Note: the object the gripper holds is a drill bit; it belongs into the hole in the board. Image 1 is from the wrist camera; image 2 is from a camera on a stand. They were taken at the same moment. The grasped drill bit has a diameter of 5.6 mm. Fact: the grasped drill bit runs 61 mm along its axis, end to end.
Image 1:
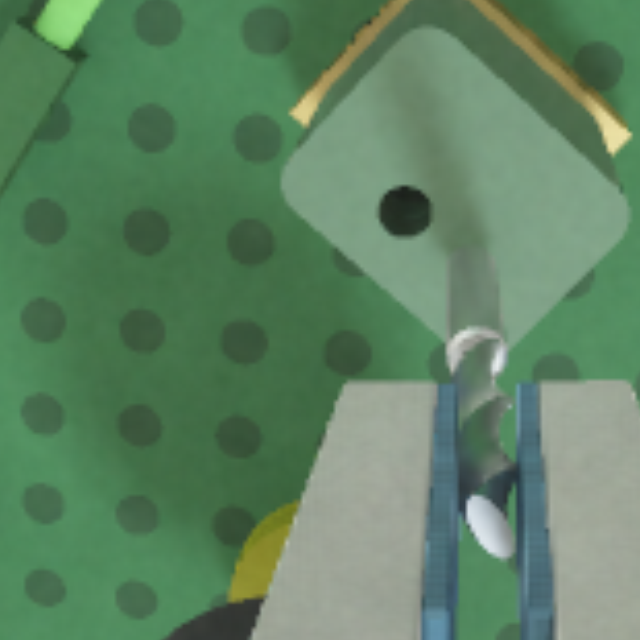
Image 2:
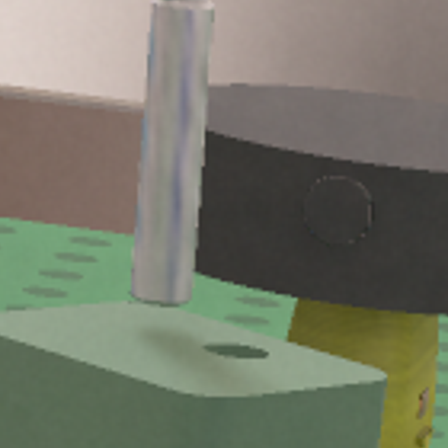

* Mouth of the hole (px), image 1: [405, 212]
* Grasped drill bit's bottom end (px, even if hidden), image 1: [470, 268]
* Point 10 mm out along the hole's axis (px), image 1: [400, 237]
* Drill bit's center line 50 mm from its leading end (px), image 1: [485, 460]
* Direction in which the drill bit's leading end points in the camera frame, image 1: [-0.03, -0.35, 0.94]
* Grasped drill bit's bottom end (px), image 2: [160, 301]
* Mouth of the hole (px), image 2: [236, 351]
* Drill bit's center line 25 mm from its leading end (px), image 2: [181, 27]
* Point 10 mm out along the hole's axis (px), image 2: [248, 242]
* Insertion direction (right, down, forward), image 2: [-0.14, 0.96, 0.24]
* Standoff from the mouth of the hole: 3 mm
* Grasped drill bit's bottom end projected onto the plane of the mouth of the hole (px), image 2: [157, 329]
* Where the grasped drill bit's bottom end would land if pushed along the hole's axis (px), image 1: [471, 261]

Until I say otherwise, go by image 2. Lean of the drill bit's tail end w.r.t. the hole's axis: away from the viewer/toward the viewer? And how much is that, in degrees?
0°

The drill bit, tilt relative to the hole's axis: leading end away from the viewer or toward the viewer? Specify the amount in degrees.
0°

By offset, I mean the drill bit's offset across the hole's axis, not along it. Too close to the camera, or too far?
Too far.

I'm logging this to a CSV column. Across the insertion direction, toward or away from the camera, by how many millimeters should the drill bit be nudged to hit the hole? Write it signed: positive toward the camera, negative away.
6

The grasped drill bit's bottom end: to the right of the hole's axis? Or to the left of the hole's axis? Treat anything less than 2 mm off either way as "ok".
Left

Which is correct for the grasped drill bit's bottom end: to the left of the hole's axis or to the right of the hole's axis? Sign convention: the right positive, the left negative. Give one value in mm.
-7
